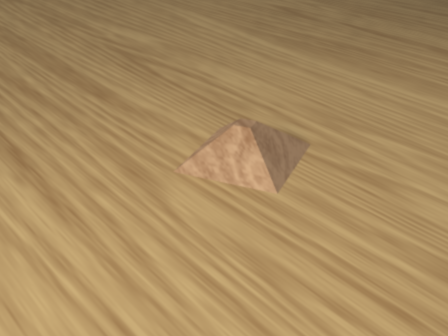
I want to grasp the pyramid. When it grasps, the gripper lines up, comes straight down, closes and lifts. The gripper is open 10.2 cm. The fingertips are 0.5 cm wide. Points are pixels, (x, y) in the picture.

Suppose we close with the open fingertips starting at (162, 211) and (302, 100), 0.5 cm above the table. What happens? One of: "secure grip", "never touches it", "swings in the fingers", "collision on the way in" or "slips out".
slips out
